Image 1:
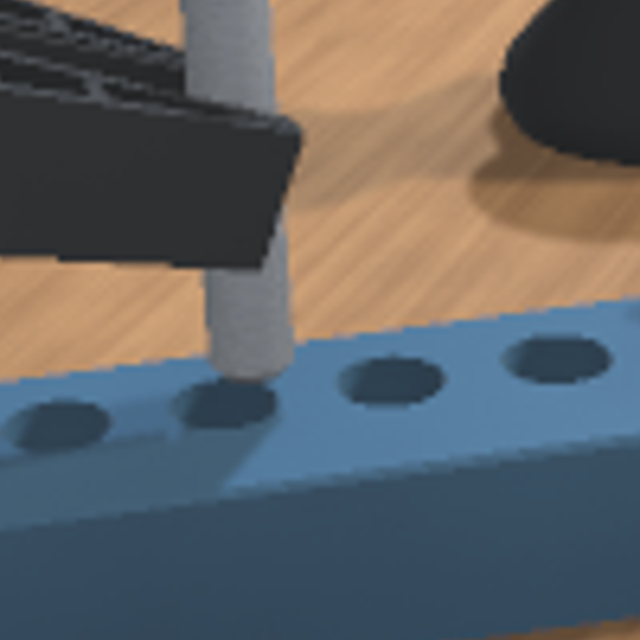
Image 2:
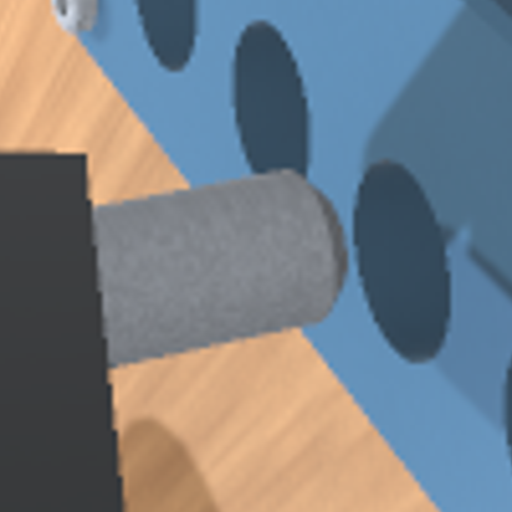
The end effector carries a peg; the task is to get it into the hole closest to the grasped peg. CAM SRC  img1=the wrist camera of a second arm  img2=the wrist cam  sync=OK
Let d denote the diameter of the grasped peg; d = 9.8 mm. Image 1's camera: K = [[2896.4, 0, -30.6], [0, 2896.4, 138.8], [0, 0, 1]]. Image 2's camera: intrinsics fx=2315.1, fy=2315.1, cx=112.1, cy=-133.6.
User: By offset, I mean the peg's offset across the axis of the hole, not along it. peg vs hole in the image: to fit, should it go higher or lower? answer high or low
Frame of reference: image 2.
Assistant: low
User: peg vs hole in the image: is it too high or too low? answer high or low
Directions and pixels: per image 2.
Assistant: high
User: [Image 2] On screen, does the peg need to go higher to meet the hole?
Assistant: No
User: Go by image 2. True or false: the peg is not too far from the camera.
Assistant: False
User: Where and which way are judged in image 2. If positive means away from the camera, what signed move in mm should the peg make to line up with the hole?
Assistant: -3.0 mm
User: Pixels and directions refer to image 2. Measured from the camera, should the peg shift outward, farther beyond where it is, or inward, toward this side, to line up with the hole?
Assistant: Inward
